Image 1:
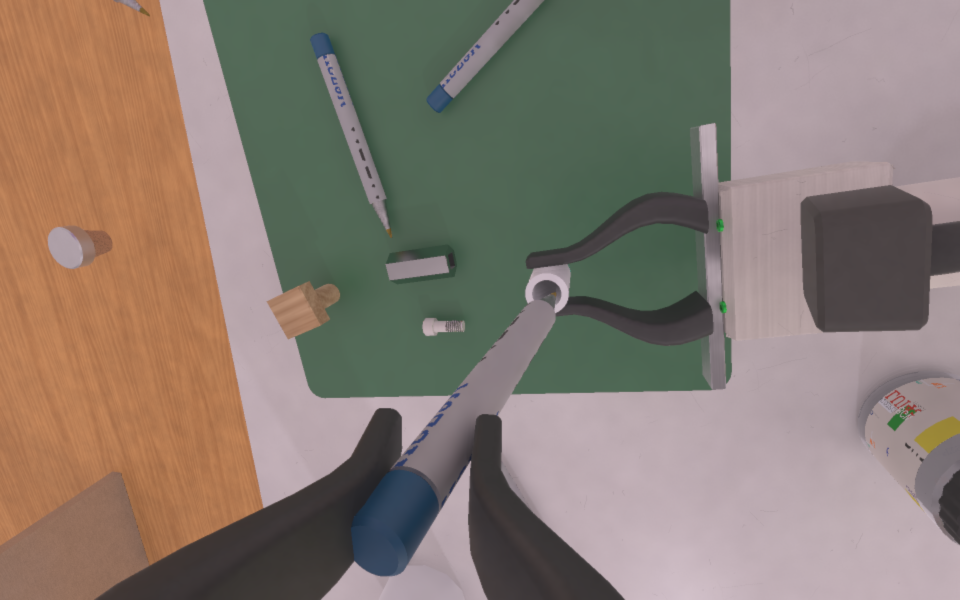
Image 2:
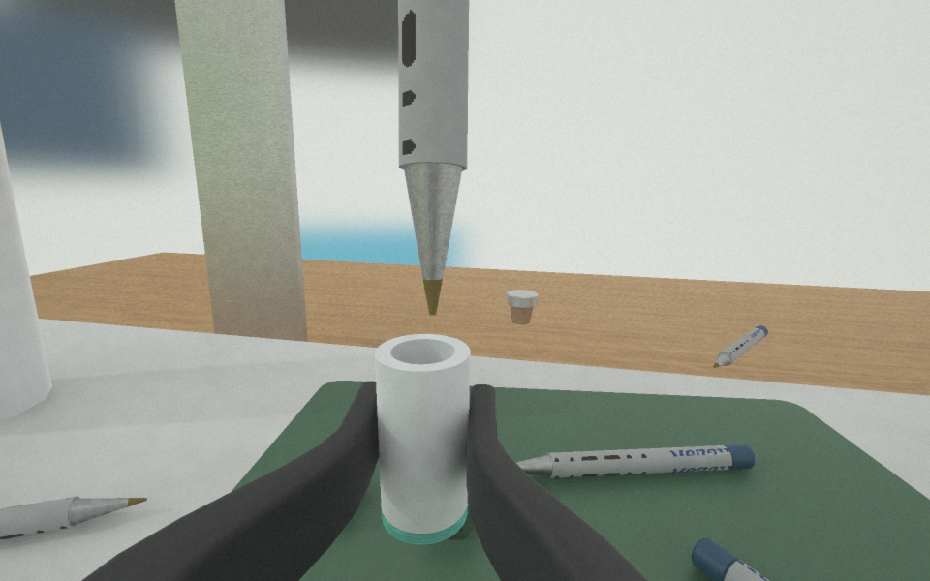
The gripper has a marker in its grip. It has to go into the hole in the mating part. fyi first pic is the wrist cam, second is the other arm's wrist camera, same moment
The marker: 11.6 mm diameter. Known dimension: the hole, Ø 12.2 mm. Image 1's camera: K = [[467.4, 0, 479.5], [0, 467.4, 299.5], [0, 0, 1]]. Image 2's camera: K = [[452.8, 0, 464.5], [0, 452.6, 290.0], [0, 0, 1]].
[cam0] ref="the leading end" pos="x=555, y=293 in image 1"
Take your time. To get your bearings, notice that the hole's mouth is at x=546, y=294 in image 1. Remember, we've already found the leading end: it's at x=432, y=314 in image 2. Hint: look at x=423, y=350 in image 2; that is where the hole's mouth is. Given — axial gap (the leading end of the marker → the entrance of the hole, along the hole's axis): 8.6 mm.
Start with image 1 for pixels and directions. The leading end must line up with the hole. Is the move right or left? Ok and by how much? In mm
Left, 3.2 mm

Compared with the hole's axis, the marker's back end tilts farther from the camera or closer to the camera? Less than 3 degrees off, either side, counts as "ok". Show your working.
Leading end at x=555, y=293
50 mm back along its center line: x=519, y=343
If it were straight, that would be at x=545, y=341
The difference has a component of 9.8 px farther from the camera
At about 3.08 px/mm, that's 9.8 / 3.08 = 3.2 mm
Its back end leans asin(3.2 / 50) = 4° that way, so its leading end points closer to the camera
Final answer: Farther

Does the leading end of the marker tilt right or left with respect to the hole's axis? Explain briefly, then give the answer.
Leading end at x=555, y=293
50 mm back along its center line: x=519, y=343
If it were straight, that would be at x=545, y=341
The difference has a component of 25.6 px left
At about 3.36 px/mm, that's 25.6 / 3.36 = 7.6 mm
Its back end leans asin(7.6 / 50) = 9° that way, so its leading end points right
Final answer: Right

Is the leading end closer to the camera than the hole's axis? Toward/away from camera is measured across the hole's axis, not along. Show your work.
Image 1: leading end at x=555, y=293, hole at x=546, y=294
Image 2: leading end at x=432, y=314, hole at x=423, y=350
Let g be the gap along the axis, d the offset away from image 1's camera, and s the offset to the right in image 1
s ≈ 3.2 mm
In image 1 it looks -1.0 mm out along the axis: 0.29 g + 0.96 d - 0.03 s = -1.0
In image 2 it looks 6.2 mm out along the axis: 0.92 g + 0.18 d - 0.35 s = 6.2
Solving: g = 8.7 mm, d = -3.6 mm
Final answer: Yes

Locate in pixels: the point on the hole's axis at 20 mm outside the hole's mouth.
x=542, y=309

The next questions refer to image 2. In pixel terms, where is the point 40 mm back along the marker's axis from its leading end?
x=433, y=77

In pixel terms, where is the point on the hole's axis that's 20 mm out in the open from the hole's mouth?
x=421, y=246

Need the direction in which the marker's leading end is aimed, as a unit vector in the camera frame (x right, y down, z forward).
[-0.01, 0.99, 0.10]

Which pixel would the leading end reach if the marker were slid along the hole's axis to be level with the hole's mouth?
x=432, y=360

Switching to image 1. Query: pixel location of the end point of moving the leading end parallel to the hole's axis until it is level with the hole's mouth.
x=556, y=287

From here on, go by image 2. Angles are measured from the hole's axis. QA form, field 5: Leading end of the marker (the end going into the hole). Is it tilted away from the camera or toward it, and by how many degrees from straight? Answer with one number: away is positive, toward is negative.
-9°
